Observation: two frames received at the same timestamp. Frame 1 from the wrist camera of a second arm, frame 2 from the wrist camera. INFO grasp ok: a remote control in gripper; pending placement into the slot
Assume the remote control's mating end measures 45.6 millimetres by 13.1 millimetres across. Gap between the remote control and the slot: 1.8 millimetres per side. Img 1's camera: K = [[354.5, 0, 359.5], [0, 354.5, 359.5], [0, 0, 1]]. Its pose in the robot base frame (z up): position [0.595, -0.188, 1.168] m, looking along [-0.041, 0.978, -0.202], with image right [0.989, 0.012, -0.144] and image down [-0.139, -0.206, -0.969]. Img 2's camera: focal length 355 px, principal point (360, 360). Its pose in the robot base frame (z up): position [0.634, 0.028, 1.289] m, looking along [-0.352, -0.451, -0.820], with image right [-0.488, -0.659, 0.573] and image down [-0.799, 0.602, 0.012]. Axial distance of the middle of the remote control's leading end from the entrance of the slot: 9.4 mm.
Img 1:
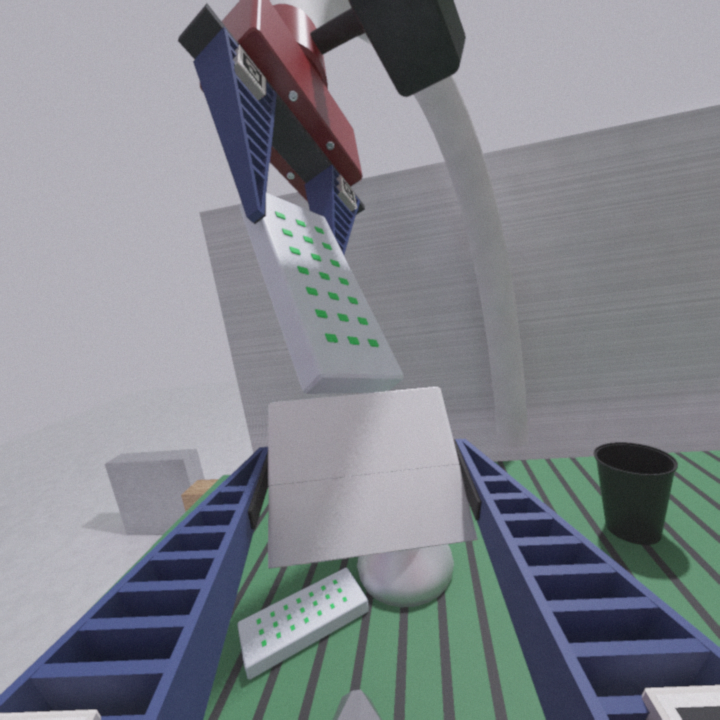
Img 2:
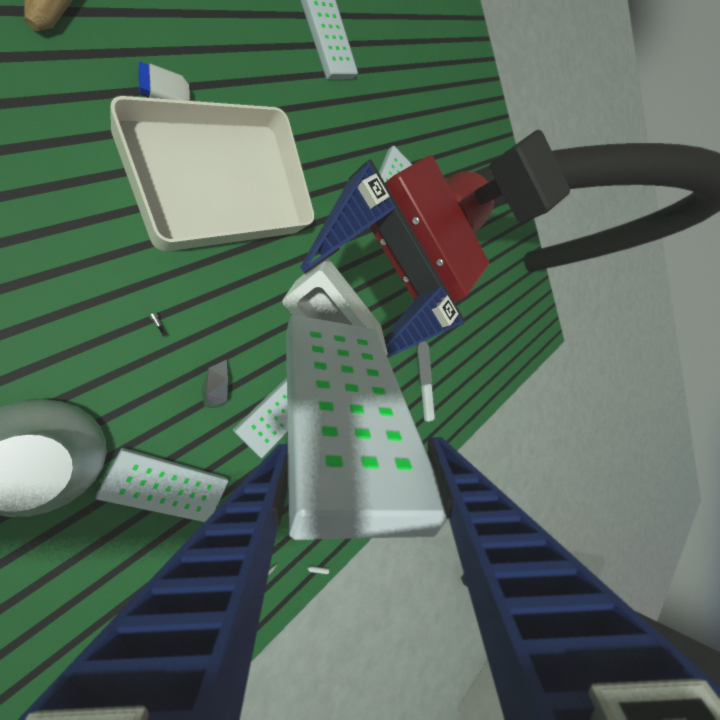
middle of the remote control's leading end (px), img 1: (358, 385)
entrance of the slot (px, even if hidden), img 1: (355, 408)
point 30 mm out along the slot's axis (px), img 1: (347, 340)
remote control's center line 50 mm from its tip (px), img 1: (318, 291)
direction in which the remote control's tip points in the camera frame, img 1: [0.37, 0.82, -0.44]
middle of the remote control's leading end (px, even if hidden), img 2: (332, 332)
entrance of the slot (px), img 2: (336, 329)
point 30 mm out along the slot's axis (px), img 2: (334, 350)
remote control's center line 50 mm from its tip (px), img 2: (345, 395)
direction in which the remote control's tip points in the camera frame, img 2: [-0.17, -0.58, 0.80]
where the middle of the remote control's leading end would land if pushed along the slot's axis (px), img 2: (332, 326)
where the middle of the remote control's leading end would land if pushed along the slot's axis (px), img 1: (361, 408)

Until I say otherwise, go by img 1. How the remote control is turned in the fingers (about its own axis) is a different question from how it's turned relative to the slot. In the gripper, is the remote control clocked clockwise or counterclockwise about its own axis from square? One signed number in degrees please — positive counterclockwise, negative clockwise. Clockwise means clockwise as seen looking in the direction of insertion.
-18.7

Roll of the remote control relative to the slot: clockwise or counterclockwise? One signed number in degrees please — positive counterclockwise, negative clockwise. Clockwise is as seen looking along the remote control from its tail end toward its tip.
+36.8

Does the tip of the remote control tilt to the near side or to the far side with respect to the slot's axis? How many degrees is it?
far side, 1.2 degrees

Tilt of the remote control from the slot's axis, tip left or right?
right

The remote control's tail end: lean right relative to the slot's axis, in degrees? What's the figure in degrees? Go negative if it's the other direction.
-14.7

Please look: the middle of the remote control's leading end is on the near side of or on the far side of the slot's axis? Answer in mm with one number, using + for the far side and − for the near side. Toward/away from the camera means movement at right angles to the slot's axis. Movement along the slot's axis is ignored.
+1

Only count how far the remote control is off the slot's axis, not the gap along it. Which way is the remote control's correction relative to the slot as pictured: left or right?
Left

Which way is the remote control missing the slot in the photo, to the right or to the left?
It's missing it to the right.

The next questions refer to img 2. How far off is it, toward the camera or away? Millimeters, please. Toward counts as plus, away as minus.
+1 mm

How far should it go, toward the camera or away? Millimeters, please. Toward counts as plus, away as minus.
-1 mm
